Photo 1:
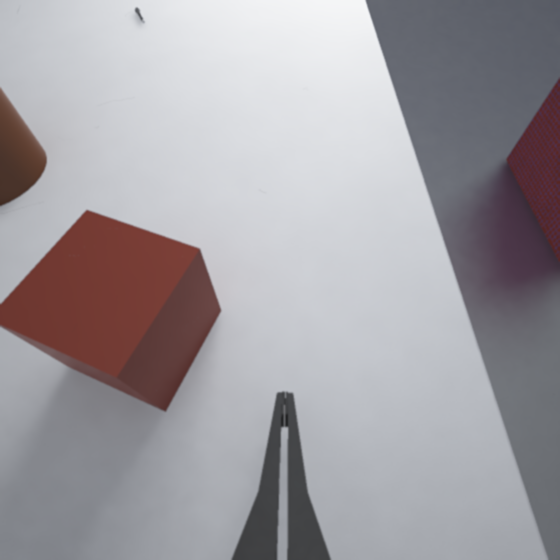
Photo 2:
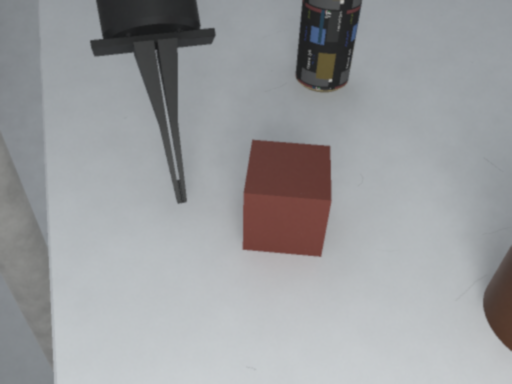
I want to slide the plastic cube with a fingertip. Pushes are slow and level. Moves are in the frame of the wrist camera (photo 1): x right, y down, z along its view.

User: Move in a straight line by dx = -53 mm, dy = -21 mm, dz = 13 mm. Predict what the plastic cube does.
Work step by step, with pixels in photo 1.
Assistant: The push goes from (285, 397) to (169, 342).
In photo 1, it goes mostly left.
The center of mass is at (127, 313). Projected to the push's height, it's at (141, 329).
The push's line passes through the center of mass.
Pushing left, through the center of mass, slides it with almost no turn.
Answer: It slides along with almost no turn.
